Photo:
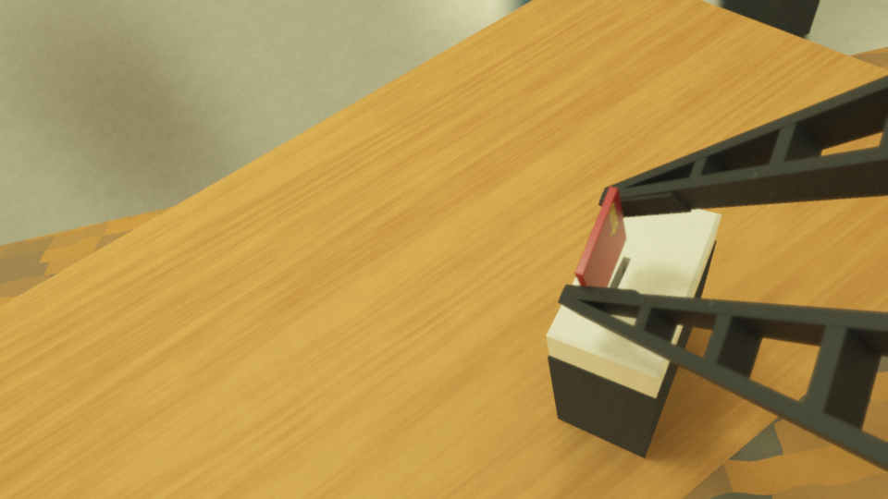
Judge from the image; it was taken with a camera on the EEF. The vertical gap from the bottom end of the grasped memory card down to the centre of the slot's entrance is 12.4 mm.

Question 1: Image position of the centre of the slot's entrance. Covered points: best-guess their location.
(613, 286)

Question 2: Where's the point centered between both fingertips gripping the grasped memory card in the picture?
(591, 250)

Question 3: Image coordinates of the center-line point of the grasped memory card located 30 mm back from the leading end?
(597, 233)

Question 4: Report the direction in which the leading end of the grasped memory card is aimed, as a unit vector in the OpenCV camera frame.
[0.36, 0.37, 0.86]

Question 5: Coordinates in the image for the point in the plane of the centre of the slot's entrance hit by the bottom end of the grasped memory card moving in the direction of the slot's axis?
(608, 296)

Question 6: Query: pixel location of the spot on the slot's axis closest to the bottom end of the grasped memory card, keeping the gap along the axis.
(614, 263)

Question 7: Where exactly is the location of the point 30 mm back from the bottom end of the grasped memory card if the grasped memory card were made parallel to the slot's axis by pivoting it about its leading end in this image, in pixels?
(610, 205)

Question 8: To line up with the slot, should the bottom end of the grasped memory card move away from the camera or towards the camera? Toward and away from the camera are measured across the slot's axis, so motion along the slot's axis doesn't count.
away

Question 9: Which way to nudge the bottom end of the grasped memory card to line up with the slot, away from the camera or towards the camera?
away

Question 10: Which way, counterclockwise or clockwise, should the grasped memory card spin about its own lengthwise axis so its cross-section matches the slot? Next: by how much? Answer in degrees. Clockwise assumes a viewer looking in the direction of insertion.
0°

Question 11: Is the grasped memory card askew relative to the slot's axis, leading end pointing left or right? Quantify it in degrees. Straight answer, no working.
right, 6°

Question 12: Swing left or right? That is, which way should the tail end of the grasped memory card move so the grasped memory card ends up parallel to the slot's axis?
right

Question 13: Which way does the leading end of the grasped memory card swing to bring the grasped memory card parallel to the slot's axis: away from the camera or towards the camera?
towards

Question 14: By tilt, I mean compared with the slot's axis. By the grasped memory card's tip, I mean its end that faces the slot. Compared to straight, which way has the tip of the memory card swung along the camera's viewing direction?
Away from the camera
